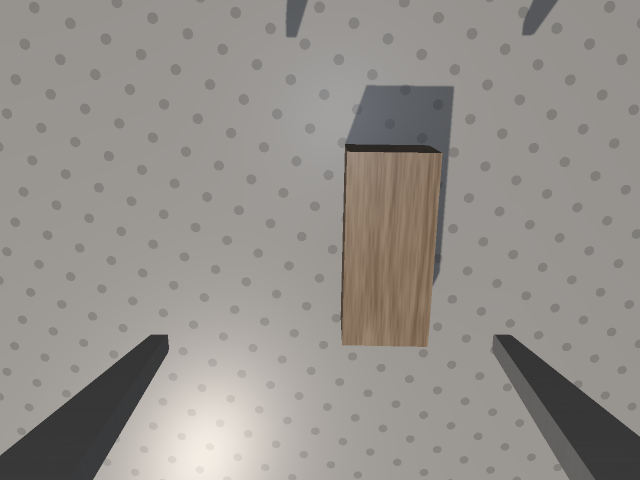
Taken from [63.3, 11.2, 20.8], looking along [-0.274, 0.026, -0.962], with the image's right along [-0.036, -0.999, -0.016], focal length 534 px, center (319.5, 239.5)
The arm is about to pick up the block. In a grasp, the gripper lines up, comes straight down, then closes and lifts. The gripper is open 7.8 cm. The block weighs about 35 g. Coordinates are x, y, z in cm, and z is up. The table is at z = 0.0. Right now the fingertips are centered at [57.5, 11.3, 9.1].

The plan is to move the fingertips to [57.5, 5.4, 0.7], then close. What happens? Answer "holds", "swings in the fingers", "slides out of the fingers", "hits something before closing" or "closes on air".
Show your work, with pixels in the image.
Open fingertips: [382, 239] and [584, 238]
Their height above the table: 0.7 cm
Way in: a finger hits the block at [387, 258].
Answer: hits something before closing
